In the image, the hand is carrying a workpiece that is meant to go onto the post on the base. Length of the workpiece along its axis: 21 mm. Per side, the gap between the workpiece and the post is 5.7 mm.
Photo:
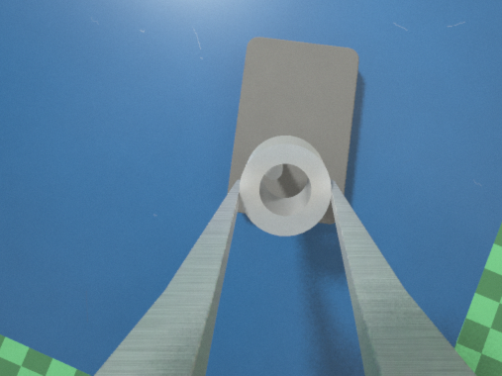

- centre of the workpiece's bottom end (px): (285, 175)
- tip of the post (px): (273, 170)
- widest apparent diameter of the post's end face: 19 px
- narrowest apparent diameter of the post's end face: 18 px
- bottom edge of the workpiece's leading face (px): (285, 215)
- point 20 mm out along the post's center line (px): (271, 179)
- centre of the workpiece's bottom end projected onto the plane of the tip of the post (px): (285, 167)
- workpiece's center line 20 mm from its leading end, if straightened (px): (285, 186)
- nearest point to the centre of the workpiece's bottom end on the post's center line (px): (272, 177)
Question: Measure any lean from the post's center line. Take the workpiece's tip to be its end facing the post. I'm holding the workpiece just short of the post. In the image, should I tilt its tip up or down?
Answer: Down
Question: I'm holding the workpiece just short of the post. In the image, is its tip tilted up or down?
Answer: Up
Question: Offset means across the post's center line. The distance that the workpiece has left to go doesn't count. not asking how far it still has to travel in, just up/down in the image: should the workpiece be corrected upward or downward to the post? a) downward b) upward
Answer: a
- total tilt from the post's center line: 3 deg
